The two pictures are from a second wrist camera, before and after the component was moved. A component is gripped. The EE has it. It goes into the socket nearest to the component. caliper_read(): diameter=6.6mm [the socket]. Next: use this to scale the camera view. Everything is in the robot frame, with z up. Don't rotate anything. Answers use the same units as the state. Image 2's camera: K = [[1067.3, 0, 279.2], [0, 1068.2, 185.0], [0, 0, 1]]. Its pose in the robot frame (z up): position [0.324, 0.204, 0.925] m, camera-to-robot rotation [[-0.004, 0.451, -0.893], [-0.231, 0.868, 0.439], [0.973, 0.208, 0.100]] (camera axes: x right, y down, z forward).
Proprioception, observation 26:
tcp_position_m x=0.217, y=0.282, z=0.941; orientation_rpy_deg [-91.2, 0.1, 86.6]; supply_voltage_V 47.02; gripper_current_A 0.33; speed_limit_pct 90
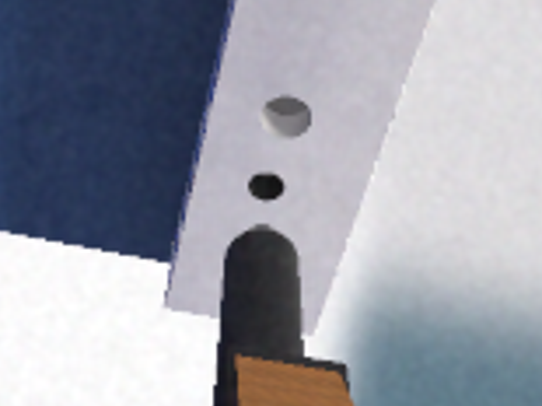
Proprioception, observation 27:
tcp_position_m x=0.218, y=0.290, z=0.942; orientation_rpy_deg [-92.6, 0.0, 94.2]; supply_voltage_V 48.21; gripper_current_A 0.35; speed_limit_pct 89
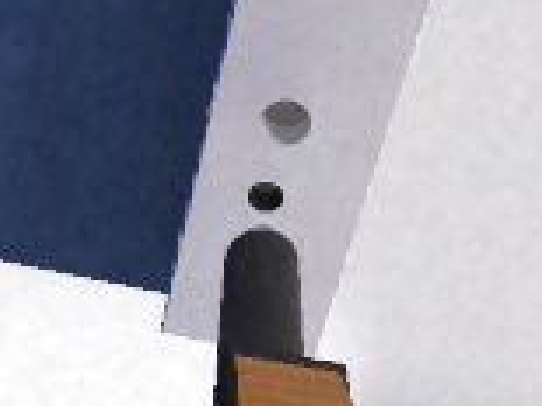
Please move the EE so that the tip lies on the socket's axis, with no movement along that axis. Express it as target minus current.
x=0.000, y=0.001, z=0.000

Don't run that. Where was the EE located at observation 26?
x=0.217, y=0.282, z=0.941

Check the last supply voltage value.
48.21 V
